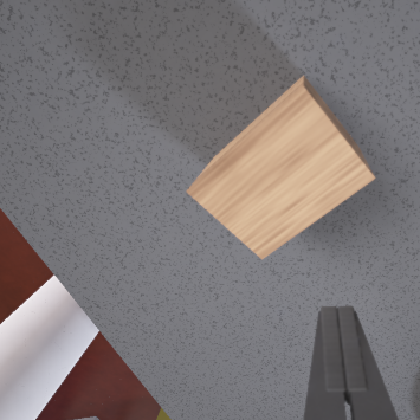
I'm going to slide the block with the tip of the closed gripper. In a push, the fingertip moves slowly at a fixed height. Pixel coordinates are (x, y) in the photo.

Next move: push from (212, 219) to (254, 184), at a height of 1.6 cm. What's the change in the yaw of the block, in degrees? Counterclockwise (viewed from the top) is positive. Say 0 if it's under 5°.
0
